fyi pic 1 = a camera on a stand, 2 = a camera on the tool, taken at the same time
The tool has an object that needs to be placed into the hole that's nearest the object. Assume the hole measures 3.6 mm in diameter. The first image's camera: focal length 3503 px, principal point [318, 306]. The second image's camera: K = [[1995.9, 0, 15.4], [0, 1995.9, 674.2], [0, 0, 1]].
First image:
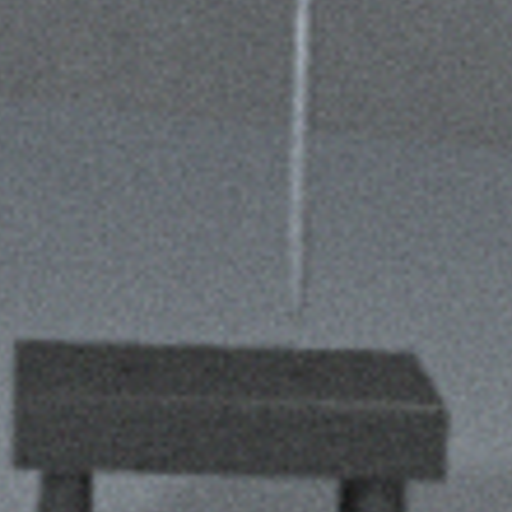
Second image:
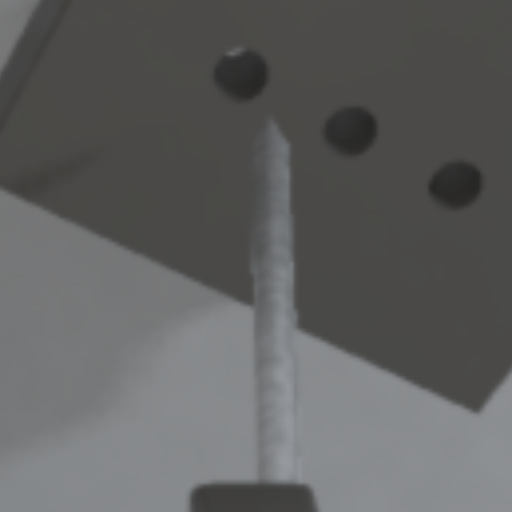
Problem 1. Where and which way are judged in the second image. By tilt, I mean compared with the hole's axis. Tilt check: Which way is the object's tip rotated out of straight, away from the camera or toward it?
The tip is rotated 7° toward the camera.
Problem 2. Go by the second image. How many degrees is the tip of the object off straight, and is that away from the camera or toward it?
7°, toward the camera
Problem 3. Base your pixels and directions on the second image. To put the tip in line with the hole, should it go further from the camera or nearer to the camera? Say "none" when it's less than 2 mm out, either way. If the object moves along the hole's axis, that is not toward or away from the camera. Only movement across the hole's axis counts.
none
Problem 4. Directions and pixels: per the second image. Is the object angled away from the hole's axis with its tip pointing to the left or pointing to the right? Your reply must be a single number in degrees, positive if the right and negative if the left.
6
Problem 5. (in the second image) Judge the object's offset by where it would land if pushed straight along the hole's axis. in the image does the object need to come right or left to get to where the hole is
left
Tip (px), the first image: [295, 326]
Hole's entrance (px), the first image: [308, 374]
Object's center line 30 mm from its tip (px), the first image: [305, 24]
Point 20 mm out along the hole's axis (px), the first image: [318, 175]
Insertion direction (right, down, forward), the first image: [-0.05, 0.98, 0.17]
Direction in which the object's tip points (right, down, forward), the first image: [-0.03, 1.00, 0.02]
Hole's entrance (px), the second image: [240, 76]
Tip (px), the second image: [268, 118]
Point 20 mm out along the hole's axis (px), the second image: [271, 222]
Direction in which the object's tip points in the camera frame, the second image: [0.07, -0.74, 0.66]
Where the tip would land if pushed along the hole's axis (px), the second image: [261, 86]
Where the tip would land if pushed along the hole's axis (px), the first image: [293, 374]
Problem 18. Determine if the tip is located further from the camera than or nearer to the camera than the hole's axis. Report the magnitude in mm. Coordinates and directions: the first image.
Nearer, 0.2 mm
